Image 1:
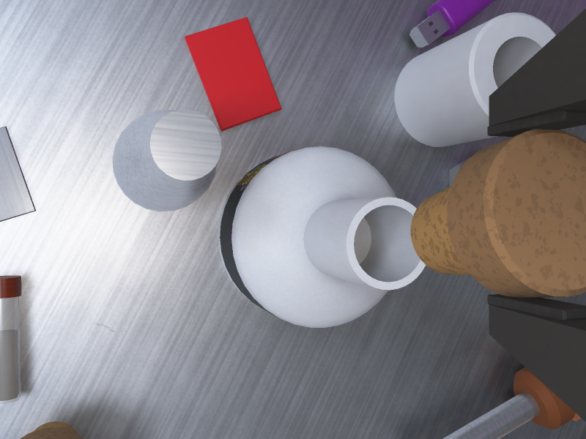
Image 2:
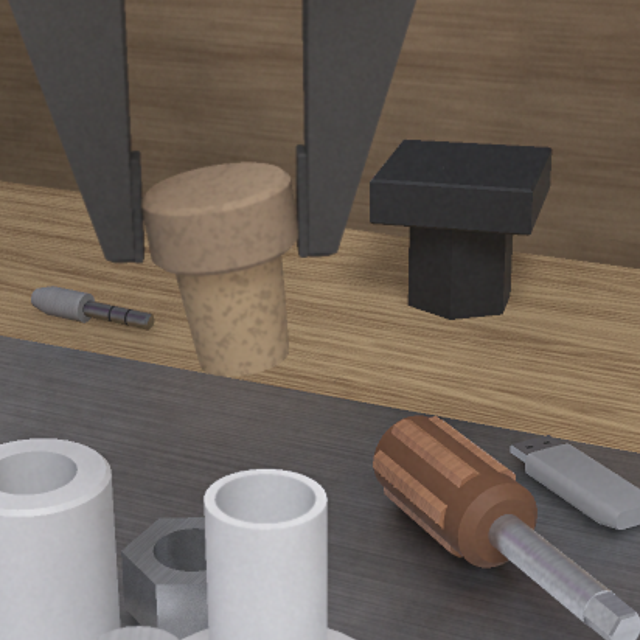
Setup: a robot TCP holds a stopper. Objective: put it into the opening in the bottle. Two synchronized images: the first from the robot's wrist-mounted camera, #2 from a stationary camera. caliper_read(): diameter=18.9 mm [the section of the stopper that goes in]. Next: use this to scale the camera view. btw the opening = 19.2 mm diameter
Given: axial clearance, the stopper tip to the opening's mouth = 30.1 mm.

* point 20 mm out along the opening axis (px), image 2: (263, 402)
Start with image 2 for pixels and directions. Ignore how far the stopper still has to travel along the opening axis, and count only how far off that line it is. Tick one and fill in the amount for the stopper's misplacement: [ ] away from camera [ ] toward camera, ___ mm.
Toward camera, 2 mm
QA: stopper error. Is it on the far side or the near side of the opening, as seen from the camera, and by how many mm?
Near side, 2 mm
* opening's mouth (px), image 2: (265, 498)
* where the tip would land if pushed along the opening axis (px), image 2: (247, 503)
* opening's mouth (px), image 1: (389, 243)
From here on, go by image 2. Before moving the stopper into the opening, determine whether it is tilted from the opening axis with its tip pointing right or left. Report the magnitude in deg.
7.8° right
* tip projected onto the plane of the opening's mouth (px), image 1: (382, 230)
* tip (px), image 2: (244, 356)
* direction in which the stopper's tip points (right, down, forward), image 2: [0.18, 0.93, 0.32]
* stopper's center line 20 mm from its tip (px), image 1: (508, 220)
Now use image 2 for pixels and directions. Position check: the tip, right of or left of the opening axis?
left
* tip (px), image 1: (447, 233)
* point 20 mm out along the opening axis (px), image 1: (430, 247)
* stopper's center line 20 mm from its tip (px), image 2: (226, 254)
